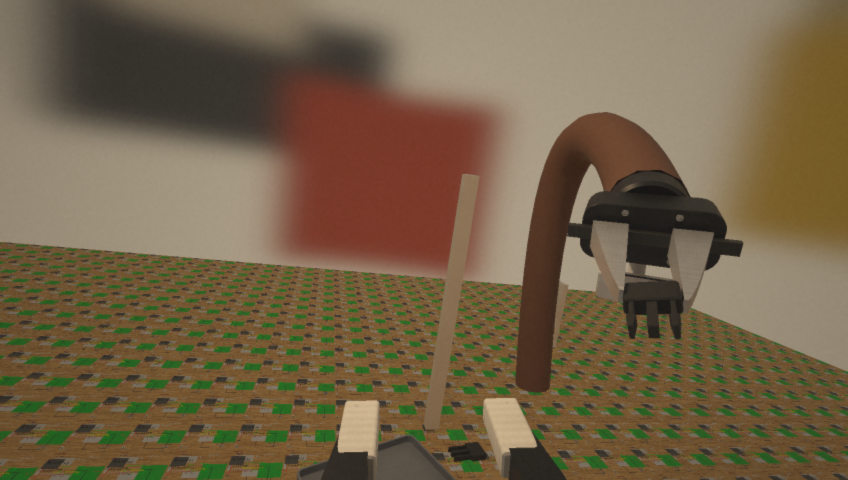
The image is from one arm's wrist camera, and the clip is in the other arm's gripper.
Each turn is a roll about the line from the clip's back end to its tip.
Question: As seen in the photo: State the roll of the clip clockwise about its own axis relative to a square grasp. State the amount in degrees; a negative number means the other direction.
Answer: -14
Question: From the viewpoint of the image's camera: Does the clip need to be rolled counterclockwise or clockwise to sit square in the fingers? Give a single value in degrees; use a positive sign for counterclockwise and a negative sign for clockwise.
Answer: -14
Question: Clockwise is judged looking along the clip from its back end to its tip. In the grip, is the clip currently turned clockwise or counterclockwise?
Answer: Clockwise
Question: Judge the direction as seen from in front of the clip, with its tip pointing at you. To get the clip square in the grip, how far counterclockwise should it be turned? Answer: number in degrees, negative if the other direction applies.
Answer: -14
